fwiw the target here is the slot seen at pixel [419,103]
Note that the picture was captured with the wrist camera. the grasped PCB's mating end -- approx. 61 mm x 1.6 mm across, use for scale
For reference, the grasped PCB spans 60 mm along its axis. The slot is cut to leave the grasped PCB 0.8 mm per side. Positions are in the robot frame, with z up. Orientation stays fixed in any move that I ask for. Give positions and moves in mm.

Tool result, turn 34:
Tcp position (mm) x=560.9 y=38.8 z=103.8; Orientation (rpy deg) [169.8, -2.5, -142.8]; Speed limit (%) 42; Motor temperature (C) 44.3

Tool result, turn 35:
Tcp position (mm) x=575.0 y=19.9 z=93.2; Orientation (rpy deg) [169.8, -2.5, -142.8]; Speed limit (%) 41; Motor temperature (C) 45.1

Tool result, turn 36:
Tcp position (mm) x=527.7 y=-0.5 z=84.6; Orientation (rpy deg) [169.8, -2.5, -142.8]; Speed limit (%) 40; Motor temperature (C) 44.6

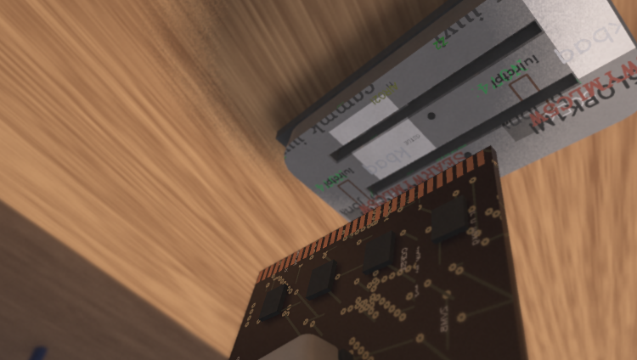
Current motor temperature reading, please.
44.6 C

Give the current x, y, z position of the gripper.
x=527.7 y=-0.5 z=84.6

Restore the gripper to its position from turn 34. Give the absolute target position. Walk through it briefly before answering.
Now at x=527.7 y=-0.5 z=84.6
Move by x=33.2 y=39.3 z=19.2
x: 527.7 + 33.2 = 560.9
y: -0.5 + 39.3 = 38.8
z: 84.6 + 19.2 = 103.8
Answer: x=560.9 y=38.8 z=103.8

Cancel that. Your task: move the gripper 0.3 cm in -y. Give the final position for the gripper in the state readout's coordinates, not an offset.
x=527.7 y=-3.5 z=84.6
